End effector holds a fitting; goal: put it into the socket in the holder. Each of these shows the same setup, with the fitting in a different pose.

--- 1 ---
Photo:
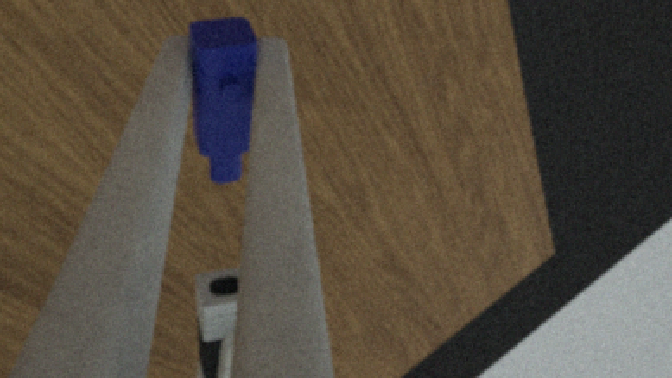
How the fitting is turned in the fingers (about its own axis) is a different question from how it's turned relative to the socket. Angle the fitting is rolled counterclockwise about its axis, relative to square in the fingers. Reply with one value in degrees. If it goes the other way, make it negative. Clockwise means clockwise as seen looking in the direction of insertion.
14
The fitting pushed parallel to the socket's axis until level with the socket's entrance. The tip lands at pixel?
(227, 285)
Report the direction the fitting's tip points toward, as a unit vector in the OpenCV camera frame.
[-0.05, 0.86, 0.51]
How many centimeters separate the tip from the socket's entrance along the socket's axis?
2.7 cm

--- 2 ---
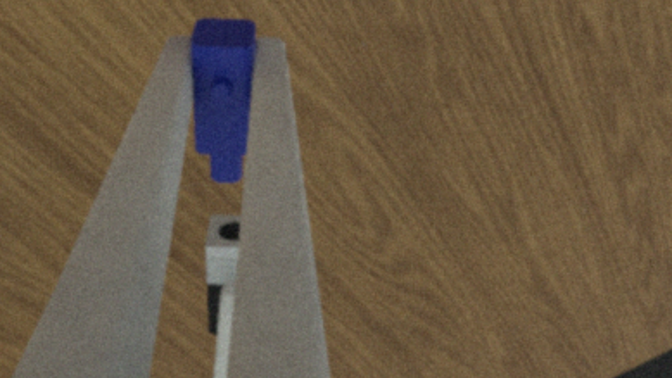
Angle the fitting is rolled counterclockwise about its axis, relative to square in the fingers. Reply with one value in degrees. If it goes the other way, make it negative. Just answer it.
-2
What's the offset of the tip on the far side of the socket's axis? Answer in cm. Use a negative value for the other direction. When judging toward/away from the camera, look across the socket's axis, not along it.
-0.1
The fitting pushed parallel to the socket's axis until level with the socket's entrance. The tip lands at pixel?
(227, 234)
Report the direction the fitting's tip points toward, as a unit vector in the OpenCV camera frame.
[-0.05, 0.86, 0.51]
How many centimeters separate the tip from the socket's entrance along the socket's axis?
1.4 cm

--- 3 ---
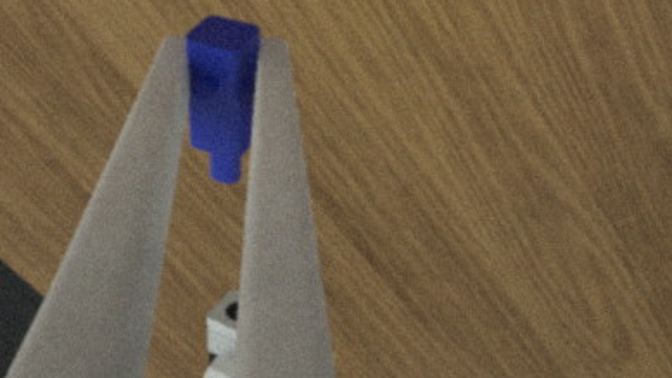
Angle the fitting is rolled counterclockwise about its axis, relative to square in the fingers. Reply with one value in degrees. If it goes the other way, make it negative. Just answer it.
-24
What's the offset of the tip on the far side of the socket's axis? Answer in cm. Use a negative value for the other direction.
0.2
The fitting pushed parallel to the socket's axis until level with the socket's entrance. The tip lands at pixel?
(228, 306)
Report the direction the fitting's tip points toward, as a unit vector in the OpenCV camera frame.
[-0.05, 0.86, 0.51]
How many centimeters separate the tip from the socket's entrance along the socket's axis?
3.2 cm

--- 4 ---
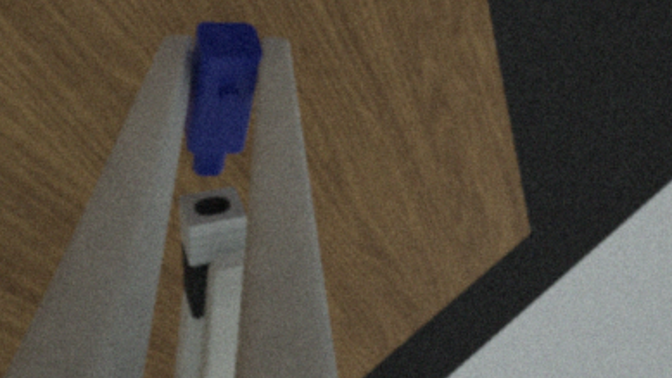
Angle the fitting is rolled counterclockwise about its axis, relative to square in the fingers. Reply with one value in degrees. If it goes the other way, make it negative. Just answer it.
12
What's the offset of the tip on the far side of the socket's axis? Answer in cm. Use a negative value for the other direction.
0.3
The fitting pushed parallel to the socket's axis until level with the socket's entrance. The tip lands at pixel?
(208, 194)
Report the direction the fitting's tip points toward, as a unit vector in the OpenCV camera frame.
[-0.21, 0.78, 0.59]
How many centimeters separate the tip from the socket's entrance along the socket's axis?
0.6 cm

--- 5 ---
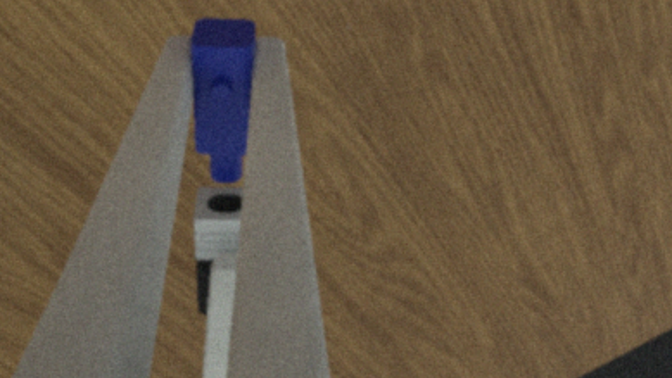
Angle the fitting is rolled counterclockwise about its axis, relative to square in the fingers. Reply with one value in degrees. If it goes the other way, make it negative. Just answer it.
-1
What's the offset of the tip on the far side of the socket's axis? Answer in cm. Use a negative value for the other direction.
0.4
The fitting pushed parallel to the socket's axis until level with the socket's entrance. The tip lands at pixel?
(226, 189)
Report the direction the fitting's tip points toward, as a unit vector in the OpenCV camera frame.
[-0.05, 0.86, 0.51]
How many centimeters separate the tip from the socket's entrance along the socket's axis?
0.3 cm

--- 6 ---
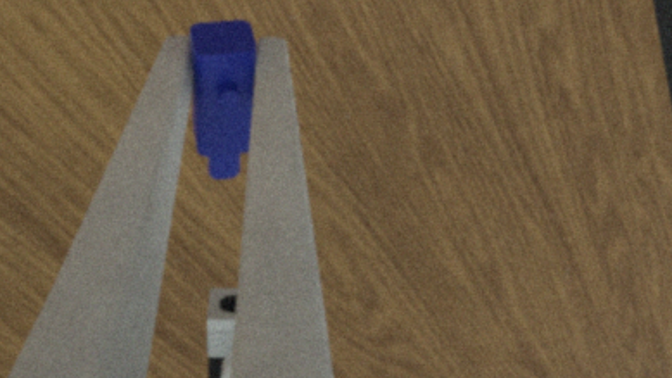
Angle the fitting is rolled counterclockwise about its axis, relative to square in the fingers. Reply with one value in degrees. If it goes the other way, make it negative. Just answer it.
12
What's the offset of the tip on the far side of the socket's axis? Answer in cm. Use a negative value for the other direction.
0.2
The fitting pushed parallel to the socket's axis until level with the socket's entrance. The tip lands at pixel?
(225, 296)
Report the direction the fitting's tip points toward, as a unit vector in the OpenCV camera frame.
[-0.07, 0.81, 0.58]
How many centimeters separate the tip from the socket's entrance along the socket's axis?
2.8 cm

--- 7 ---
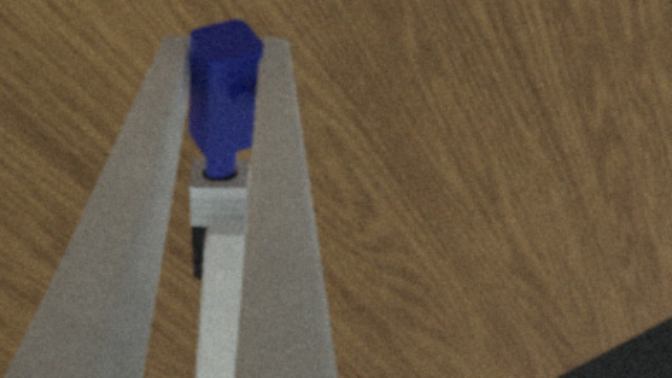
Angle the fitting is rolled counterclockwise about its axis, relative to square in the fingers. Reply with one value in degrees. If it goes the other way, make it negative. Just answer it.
29
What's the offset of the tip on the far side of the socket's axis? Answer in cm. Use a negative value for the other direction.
-0.4
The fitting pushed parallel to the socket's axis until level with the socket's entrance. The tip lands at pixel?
(220, 185)
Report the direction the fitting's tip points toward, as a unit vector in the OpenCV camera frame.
[-0.12, 0.79, 0.60]
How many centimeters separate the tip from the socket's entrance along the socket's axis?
0.4 cm

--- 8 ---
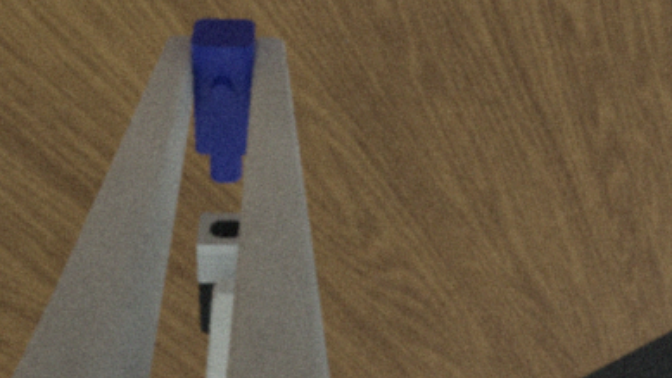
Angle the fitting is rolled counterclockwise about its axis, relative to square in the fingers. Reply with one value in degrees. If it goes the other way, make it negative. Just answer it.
0
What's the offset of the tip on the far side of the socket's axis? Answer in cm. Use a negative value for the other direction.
0.0
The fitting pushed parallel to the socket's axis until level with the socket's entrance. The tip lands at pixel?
(227, 228)
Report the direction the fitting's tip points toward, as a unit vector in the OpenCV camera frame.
[-0.05, 0.86, 0.51]
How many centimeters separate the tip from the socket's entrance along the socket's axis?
1.2 cm
